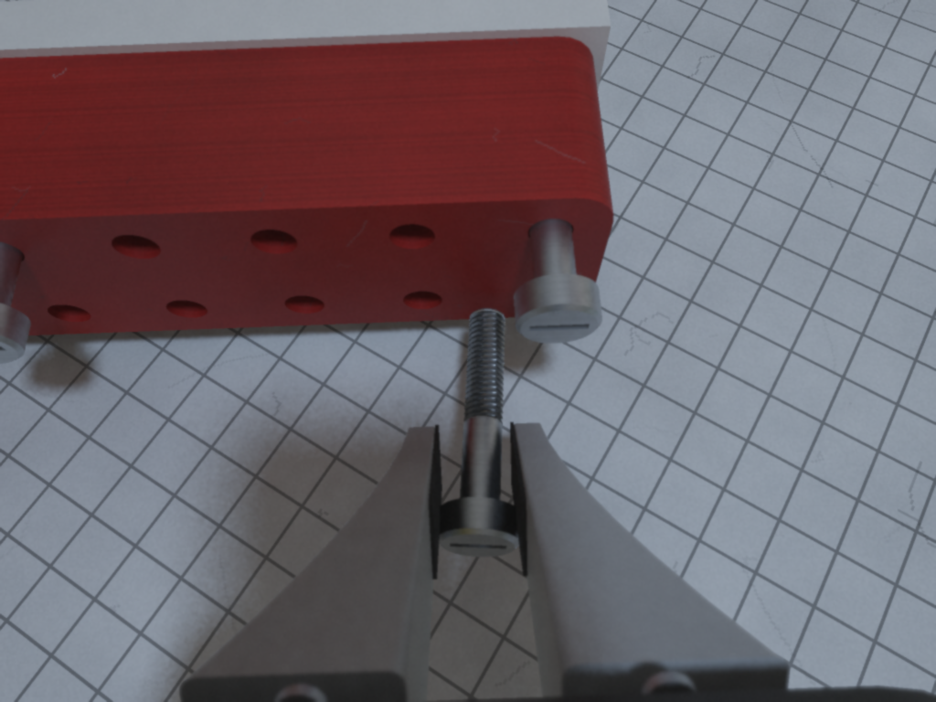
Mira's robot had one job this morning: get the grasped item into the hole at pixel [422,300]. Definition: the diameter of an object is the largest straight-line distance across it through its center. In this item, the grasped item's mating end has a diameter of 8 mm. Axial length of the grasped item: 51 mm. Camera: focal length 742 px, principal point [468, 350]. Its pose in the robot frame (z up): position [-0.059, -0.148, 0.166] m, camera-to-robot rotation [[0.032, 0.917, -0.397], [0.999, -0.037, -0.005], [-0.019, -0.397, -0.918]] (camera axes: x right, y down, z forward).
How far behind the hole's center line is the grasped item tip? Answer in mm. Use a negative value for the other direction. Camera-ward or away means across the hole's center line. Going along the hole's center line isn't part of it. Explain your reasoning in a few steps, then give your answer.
Tip at [487, 317], hole at [422, 300]
Gap along the axis ≈ 3.8 mm
Pushed straight in, it lands at [486, 302]
Its miss has a component of 3.6 px away from the viewer
Scale that way ≈ 2.1 px/mm
Offset = 3.6 / 2.1 = 1.7 mm
So: 1.7
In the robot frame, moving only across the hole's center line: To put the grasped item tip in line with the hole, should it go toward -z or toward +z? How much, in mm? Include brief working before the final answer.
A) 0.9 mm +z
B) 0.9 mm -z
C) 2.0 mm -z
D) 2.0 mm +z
Move to the right ≈ -14.0 mm, along [0.00, 1.00, -0.02]
Move away from the viewer ≈ -1.7 mm, along [0.00, -0.02, -1.00]
z: -14.0 × -0.02 + -1.7 × -1.0 = 2.0 mm
So: D
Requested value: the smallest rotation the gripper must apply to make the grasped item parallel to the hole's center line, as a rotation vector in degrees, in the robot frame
[0, 8, 4]
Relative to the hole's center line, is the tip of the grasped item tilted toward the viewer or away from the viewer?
away
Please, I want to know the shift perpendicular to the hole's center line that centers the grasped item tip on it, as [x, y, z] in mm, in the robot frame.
[0.0, -14.0, 2.0]
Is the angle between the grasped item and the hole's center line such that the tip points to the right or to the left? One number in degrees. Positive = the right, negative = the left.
5
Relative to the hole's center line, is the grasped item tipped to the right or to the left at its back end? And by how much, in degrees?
left, 5 deg
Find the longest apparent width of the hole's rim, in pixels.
39 px
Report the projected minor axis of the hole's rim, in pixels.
18 px
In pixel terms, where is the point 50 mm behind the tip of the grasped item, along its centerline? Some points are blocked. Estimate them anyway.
[478, 543]
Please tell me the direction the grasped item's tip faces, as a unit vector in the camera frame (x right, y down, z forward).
[0.05, -0.85, 0.53]
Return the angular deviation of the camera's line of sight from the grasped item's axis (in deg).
56 deg
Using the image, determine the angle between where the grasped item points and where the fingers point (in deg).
41 deg
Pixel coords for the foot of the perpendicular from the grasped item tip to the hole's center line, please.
[422, 315]
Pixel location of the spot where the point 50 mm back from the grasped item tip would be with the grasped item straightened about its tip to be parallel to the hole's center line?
[498, 552]
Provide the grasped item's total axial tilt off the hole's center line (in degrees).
9 deg
